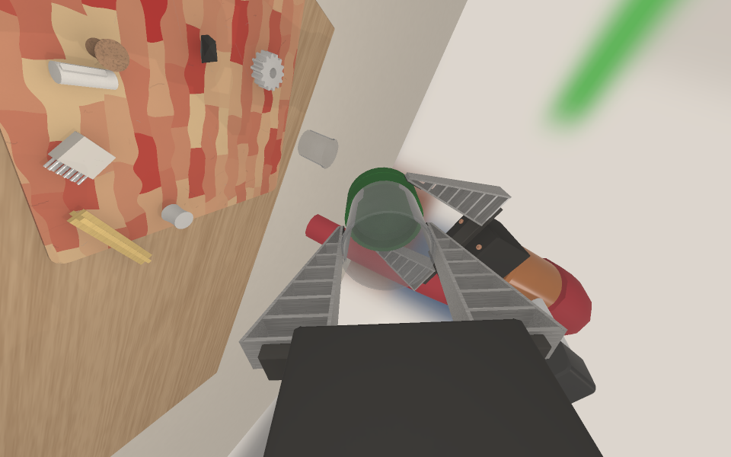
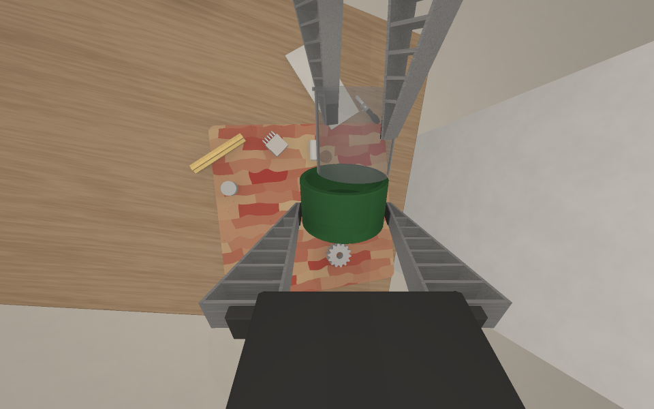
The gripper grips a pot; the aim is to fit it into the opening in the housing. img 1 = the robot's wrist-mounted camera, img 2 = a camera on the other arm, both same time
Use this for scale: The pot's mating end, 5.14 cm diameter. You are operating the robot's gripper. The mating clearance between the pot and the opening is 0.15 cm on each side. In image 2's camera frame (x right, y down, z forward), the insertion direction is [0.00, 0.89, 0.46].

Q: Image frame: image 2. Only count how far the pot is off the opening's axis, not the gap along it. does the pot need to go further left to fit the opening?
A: yes
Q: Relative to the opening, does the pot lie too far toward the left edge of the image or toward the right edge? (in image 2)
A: It lies too far toward the right edge.
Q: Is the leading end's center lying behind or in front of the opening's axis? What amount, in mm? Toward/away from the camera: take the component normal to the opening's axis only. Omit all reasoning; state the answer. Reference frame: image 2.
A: behind, 5.4 mm
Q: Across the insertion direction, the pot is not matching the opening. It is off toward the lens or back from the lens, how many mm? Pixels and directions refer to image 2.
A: Back from the lens, 5.4 mm.
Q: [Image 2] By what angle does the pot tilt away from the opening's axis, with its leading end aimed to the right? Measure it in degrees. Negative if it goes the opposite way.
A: -1
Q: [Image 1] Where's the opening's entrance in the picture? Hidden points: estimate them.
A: [383, 220]
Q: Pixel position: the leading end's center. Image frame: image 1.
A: [383, 212]
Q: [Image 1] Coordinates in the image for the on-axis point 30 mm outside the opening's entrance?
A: [386, 242]
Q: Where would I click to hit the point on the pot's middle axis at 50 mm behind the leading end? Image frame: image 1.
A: [387, 250]
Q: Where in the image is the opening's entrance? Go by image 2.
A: [343, 176]
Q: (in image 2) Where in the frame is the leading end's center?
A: [352, 171]
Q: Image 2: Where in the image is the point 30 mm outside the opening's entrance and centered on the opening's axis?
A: [345, 133]
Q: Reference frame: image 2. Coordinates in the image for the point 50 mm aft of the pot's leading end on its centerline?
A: [357, 94]
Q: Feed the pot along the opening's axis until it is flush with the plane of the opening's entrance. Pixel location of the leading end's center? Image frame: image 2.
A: [352, 174]
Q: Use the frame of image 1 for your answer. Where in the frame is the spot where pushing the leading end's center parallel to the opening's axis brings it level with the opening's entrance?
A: [383, 211]
